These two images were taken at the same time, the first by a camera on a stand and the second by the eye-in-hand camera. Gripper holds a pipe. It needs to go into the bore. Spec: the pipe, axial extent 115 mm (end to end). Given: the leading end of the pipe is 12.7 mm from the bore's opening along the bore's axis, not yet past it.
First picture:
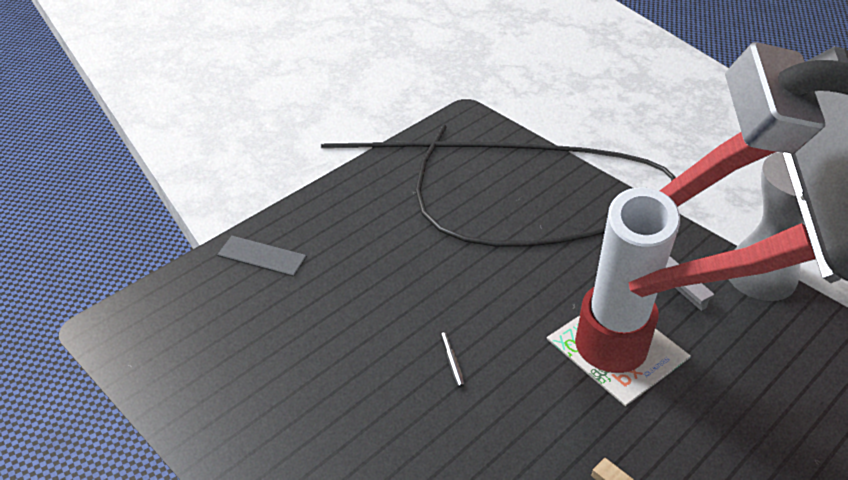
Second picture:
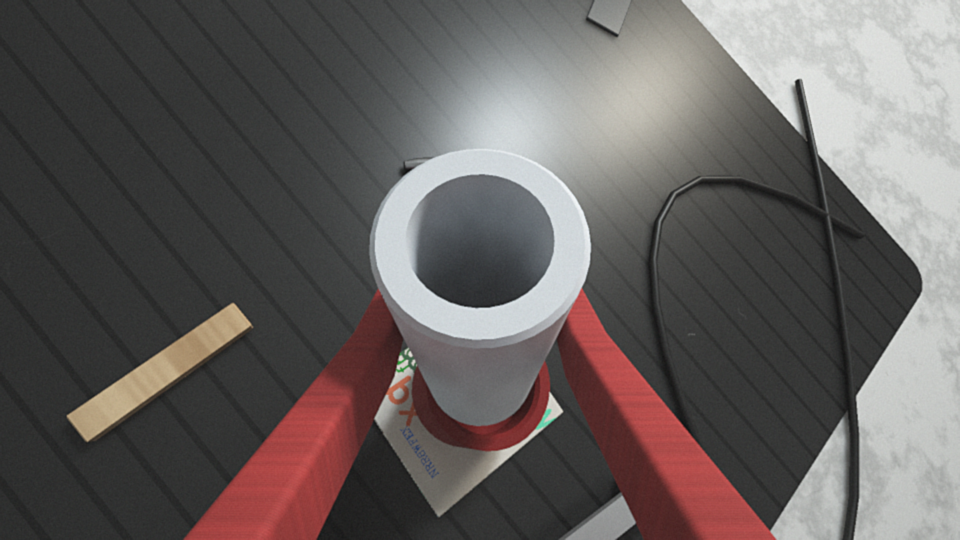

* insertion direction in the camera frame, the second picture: [-0.27, 0.28, 0.92]
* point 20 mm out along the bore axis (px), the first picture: x=625, y=289
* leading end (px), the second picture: x=479, y=372
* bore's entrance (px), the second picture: x=490, y=382

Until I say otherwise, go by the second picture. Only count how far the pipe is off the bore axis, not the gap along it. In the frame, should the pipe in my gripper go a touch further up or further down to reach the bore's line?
down

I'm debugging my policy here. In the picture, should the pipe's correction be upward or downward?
Downward
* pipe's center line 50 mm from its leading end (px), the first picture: x=630, y=270

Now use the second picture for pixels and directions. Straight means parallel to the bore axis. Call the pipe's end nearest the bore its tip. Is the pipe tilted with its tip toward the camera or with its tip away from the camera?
It's tilted 13.4° with its tip away from the camera.

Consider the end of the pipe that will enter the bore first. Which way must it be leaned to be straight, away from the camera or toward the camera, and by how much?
Toward the camera, 13.4°
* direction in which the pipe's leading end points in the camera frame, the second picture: [0.00, 0.39, 0.92]

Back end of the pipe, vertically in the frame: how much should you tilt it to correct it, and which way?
10.5°, down

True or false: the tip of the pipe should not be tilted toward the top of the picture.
False
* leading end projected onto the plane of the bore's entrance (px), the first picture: x=618, y=318
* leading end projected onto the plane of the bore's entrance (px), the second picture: x=471, y=375

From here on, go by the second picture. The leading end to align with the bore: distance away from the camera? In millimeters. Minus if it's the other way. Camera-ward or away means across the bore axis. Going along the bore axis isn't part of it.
7

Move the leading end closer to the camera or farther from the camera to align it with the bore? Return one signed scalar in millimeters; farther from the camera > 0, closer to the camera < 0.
7
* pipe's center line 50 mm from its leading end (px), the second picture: x=479, y=336
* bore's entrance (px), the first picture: x=620, y=309
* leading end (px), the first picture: x=621, y=305

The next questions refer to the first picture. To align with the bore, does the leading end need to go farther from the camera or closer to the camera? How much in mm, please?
farther, 8 mm

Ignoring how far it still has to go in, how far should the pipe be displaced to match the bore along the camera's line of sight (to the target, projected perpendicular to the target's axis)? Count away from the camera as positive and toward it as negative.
+8 mm

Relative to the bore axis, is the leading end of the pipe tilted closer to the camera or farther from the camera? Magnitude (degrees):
farther, 17.0°

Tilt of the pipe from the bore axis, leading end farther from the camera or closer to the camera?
farther
